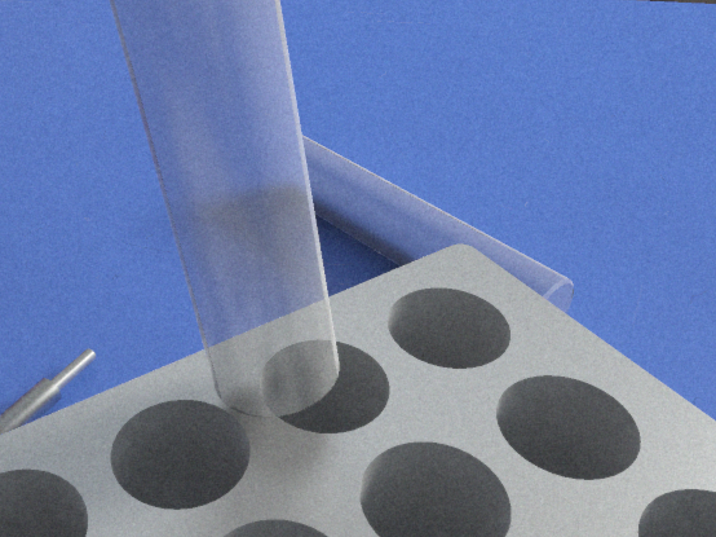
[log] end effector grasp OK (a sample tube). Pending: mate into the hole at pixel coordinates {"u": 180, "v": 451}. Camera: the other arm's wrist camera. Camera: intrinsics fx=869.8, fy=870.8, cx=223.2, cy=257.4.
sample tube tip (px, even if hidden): (277, 375)
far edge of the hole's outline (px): (182, 399)
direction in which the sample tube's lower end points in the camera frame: [0.20, 0.81, 0.55]
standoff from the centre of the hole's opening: 6.9 mm
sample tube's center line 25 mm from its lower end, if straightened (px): (279, 267)
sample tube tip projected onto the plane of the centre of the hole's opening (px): (276, 401)

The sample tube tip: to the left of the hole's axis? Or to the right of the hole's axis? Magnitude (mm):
17.8 mm right

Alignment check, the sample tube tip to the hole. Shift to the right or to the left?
left

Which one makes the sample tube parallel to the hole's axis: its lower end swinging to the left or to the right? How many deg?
10° left

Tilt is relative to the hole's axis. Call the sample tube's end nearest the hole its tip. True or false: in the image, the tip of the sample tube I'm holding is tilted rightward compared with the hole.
True

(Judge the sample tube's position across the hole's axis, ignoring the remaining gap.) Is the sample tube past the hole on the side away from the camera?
Yes

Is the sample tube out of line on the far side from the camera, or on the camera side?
On the far side from the camera, 11.2 mm.

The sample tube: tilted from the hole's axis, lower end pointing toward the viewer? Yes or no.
yes
